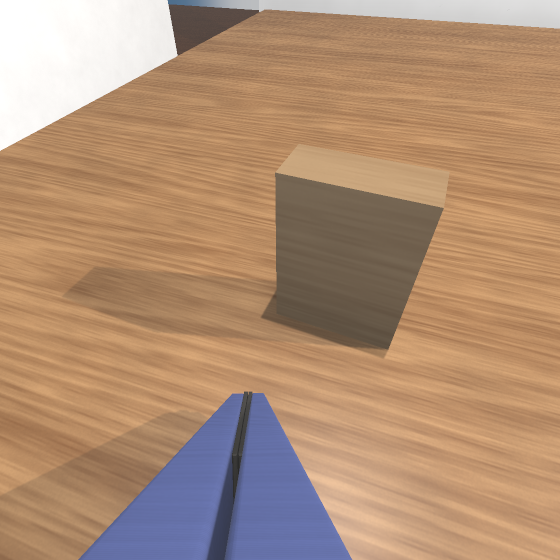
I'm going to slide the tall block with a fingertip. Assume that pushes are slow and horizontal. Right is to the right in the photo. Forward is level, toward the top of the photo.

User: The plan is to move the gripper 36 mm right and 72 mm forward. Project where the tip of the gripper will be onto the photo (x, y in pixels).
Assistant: (332, 265)

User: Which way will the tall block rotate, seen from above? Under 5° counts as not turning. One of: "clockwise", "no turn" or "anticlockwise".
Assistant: clockwise
